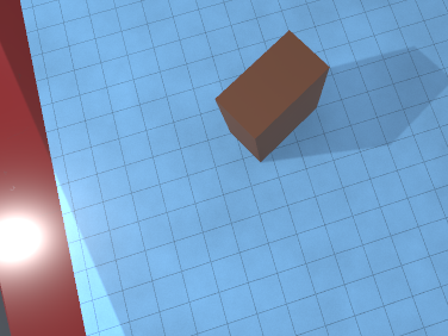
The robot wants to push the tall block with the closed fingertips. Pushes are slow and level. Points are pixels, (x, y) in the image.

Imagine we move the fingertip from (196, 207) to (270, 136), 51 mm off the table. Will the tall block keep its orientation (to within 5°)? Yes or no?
No
